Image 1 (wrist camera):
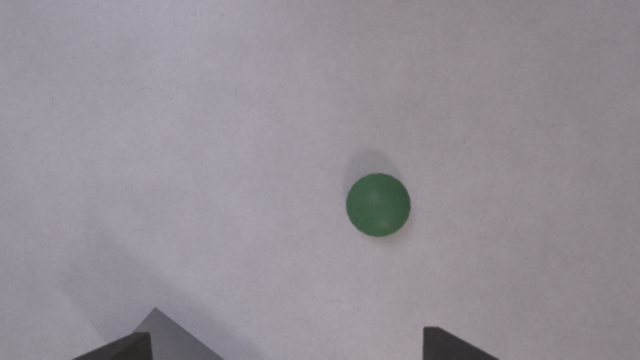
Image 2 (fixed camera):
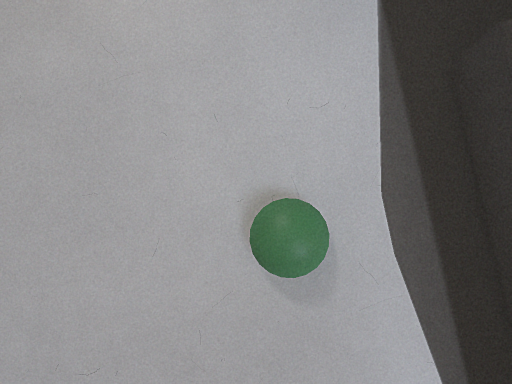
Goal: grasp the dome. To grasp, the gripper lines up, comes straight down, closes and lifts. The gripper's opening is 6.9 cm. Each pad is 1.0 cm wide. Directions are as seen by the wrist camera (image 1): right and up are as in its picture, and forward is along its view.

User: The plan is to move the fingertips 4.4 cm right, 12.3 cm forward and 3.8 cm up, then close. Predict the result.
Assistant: It slips out of the fingers as they lift.
